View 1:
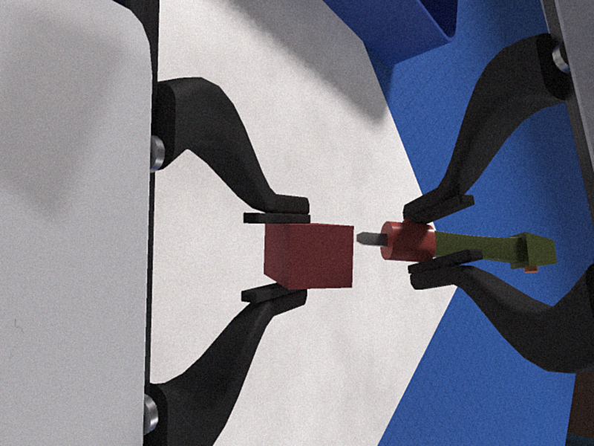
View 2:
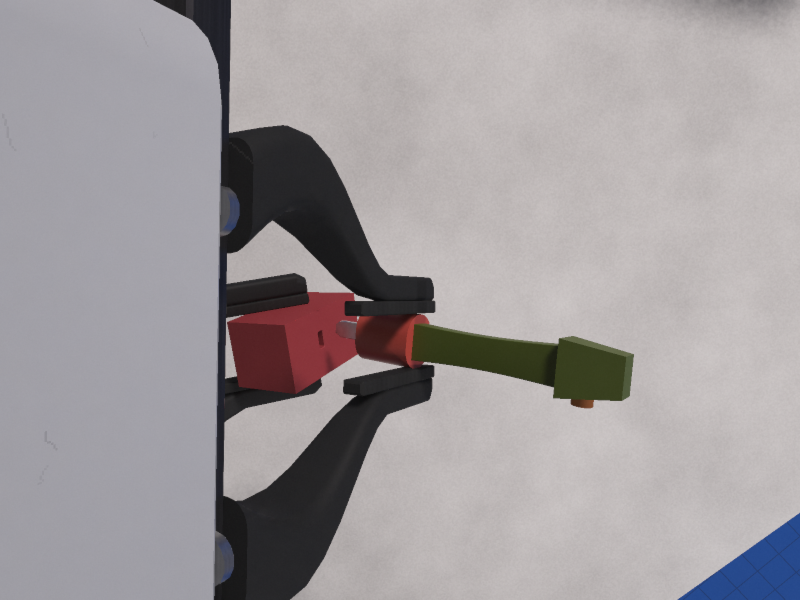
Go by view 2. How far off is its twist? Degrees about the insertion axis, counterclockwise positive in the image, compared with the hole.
-15
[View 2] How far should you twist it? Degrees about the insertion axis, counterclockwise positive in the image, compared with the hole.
+15
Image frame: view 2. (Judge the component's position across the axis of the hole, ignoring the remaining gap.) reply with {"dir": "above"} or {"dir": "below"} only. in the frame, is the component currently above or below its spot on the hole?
{"dir": "above"}
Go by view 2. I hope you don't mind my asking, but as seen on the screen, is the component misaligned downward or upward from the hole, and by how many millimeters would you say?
Upward, 2.7 mm
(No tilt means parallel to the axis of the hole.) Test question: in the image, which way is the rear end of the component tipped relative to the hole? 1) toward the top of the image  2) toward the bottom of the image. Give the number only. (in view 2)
2
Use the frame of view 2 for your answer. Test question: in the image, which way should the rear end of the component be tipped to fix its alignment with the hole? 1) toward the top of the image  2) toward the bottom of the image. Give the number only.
1
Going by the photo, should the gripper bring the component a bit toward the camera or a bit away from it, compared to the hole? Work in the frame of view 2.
A bit away from the camera, 2.1 mm.
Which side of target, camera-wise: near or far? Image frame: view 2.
Near.
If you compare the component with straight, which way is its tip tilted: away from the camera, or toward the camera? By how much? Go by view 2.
Away from the camera, 4 degrees
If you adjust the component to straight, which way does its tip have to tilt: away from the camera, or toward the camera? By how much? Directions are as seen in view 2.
Toward the camera, 4 degrees
